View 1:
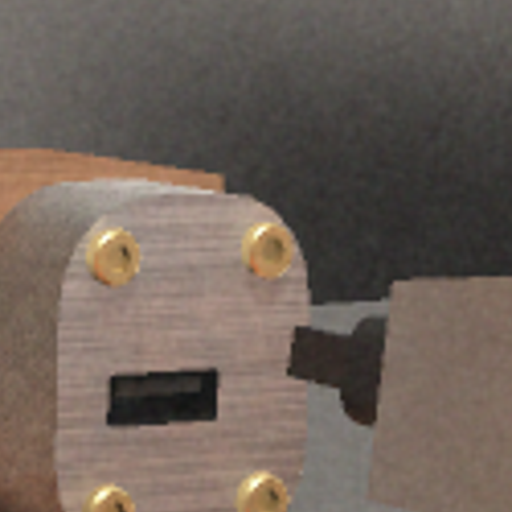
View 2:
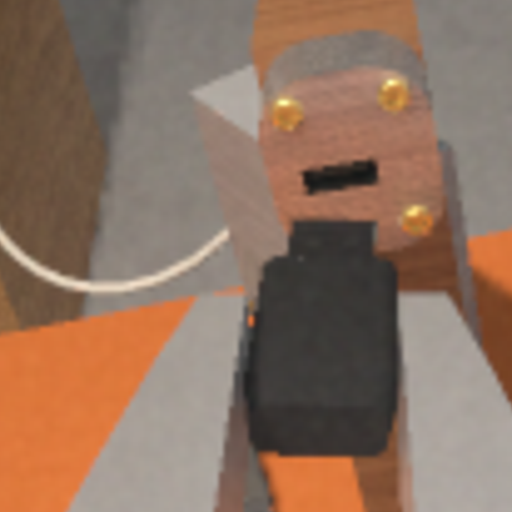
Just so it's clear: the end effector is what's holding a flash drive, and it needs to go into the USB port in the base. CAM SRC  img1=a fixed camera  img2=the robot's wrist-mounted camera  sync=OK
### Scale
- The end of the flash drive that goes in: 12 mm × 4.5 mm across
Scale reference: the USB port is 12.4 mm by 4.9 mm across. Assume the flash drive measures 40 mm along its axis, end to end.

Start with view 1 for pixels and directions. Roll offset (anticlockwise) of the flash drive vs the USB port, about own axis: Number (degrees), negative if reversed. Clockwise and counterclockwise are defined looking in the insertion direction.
-10
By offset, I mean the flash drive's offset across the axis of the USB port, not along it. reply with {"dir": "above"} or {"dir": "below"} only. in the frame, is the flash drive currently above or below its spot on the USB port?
{"dir": "above"}
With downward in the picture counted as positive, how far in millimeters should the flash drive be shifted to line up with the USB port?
+7.0 mm
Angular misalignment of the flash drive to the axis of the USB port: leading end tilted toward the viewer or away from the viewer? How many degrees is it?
Away, 3°
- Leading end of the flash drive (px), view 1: [346, 359]
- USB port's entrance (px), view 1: [163, 398]
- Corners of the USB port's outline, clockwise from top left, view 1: [108, 375], [218, 368], [217, 420], [107, 428]
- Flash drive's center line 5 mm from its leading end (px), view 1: [380, 367]
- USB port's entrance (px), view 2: [340, 177]
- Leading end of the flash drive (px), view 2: [334, 231]
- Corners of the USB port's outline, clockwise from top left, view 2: [300, 170], [375, 158], [380, 183], [306, 195]
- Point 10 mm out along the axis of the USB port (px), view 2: [341, 209]
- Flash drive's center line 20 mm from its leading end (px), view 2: [327, 320]
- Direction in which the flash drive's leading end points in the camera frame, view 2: [0.05, -0.52, 0.85]
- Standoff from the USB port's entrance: 27.0 mm
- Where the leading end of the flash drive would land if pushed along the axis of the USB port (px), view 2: [333, 138]
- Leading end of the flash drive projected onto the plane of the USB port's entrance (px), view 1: [166, 320]
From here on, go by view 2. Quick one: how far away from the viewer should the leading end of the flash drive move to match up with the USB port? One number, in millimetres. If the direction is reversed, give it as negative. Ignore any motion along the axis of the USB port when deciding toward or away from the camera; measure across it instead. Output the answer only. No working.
7.1
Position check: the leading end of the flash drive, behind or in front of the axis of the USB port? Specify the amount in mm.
In front, 7.1 mm
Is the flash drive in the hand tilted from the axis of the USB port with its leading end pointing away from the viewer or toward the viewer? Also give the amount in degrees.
0°
